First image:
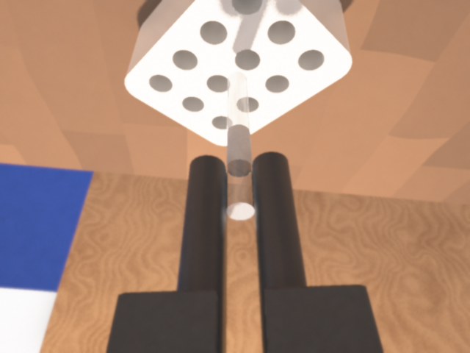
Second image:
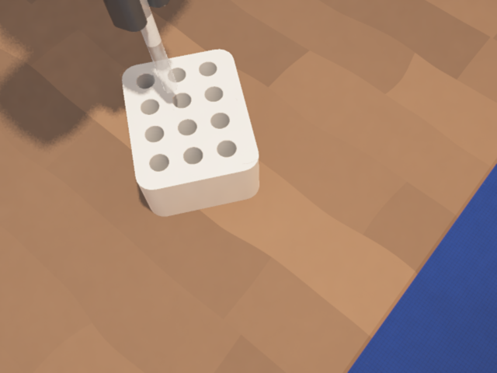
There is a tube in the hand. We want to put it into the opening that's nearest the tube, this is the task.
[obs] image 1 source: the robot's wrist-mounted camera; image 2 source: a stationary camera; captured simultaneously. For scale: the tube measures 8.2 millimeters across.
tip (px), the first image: (237, 79)
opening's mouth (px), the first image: (247, 60)
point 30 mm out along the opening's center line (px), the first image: (245, 111)
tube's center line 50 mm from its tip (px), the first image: (239, 164)
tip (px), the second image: (171, 88)
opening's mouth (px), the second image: (181, 100)
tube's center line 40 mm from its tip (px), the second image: (150, 33)
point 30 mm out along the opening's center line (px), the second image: (174, 68)
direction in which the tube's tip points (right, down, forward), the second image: [0.15, 0.56, 0.82]
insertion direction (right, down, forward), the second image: [0.03, 0.44, 0.90]
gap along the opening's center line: 14.6 mm
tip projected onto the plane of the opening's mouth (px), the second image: (175, 102)
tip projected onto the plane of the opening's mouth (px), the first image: (238, 56)
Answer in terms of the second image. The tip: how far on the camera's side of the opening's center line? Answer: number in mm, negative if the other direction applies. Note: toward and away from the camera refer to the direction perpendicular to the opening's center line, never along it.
+0.8
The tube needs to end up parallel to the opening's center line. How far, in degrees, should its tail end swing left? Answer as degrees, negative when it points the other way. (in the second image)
-4
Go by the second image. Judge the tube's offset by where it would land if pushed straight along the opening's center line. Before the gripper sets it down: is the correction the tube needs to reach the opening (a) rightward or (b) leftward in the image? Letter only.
a
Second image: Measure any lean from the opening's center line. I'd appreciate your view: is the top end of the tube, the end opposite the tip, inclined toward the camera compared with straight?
No
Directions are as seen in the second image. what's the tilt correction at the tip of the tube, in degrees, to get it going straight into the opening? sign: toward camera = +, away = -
-10°
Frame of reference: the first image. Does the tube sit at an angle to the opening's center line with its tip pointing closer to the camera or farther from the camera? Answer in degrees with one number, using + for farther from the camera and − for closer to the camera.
+10
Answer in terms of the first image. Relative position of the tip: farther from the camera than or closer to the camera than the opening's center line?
closer
